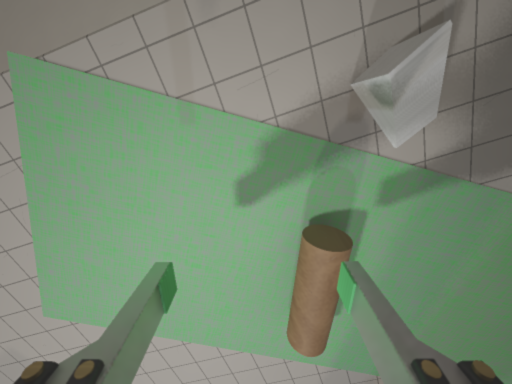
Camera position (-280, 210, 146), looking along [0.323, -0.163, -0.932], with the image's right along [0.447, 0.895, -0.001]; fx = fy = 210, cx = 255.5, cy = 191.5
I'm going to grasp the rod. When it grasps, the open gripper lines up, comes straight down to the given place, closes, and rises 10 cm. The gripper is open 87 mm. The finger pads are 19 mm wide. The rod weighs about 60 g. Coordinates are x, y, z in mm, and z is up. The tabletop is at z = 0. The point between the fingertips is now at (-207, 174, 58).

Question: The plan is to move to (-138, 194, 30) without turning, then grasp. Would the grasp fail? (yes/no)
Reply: yes
